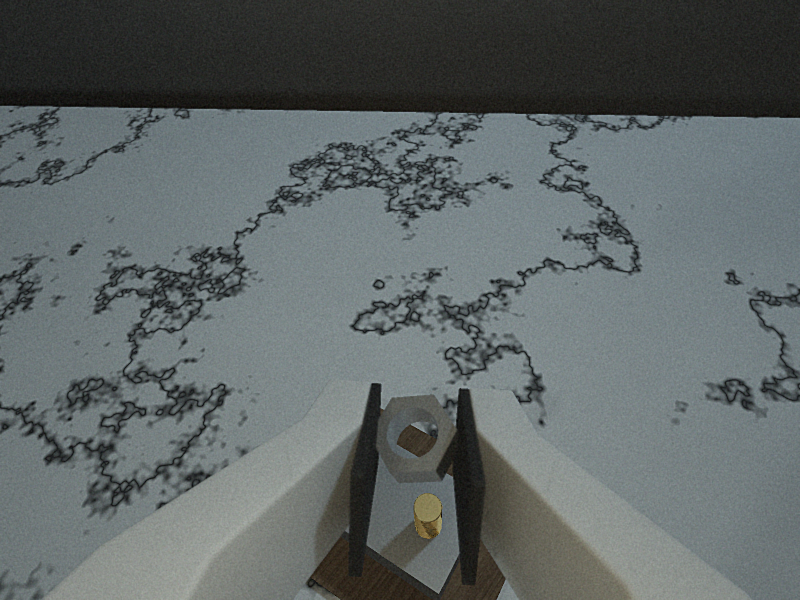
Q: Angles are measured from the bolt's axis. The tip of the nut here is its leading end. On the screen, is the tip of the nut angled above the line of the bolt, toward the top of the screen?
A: Yes

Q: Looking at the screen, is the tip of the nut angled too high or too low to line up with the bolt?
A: Too high

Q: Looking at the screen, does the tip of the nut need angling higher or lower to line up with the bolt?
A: Lower

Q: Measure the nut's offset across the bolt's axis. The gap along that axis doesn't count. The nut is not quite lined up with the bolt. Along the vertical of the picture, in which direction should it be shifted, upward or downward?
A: Upward

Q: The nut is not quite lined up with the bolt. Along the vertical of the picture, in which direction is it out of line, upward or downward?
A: Downward

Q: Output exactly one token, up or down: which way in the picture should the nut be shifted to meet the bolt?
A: up

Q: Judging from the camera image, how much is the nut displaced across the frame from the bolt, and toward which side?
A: 1.4 mm toward the left

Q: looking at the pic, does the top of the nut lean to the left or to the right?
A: left
